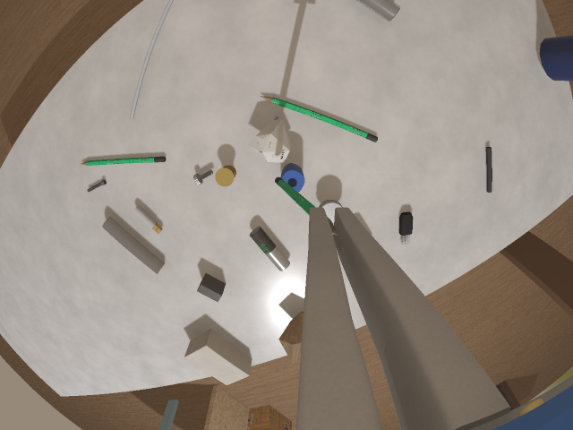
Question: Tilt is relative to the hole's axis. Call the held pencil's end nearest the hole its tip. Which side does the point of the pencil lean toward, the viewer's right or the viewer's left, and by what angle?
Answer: The viewer's left, 13.6°
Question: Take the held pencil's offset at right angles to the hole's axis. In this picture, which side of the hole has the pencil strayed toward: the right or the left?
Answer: It has strayed toward the left.
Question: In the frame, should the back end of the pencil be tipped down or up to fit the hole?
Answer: down
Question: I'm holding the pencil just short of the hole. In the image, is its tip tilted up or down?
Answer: Down
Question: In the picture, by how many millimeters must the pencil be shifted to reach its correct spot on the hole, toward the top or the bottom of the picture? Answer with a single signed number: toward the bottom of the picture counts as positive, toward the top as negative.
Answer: +6.8 mm
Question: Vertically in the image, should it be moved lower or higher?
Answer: Lower
